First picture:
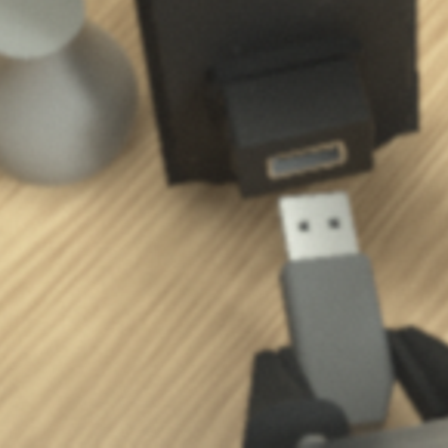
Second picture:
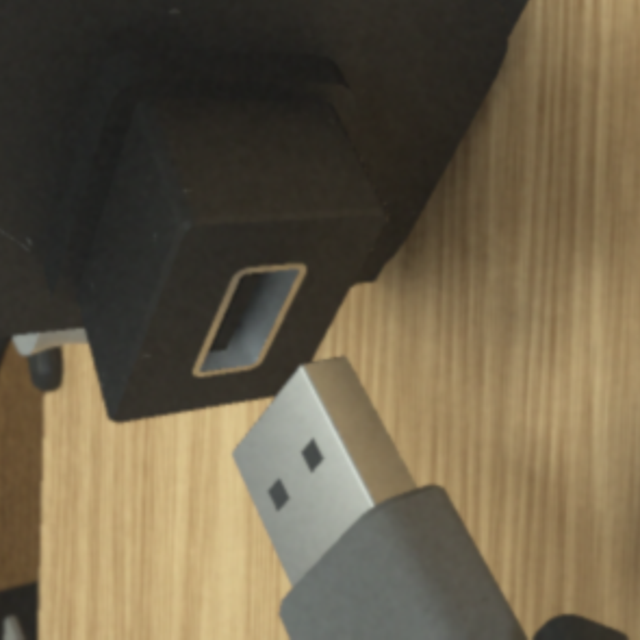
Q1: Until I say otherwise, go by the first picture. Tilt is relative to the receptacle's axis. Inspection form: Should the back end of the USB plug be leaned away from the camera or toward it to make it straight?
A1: The back end should be leaned 7.2° toward the camera.
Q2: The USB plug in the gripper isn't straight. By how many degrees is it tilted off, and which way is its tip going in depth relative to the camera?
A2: 7.2°, tip toward the camera
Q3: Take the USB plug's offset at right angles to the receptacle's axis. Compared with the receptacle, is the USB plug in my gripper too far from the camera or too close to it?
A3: It's too far from the camera.
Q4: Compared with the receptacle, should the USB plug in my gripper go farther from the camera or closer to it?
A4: It should go closer to the camera.
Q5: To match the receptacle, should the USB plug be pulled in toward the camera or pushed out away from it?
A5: Pulled in
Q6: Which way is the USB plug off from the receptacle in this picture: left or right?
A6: left
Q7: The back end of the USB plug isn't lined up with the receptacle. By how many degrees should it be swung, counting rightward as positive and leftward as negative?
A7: +4.1°
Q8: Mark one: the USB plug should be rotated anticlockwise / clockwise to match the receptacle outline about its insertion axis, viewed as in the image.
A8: anticlockwise
